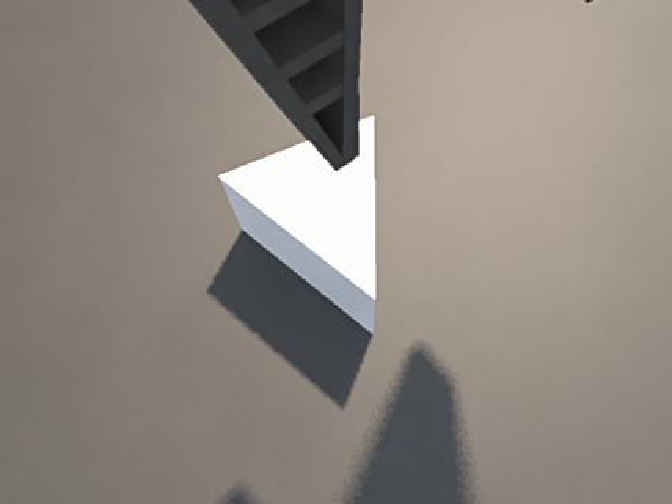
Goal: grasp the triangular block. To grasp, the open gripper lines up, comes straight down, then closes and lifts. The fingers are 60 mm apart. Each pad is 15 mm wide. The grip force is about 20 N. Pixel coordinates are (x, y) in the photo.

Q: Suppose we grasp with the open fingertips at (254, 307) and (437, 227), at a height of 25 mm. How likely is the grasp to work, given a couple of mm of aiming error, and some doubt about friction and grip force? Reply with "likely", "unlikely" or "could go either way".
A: likely
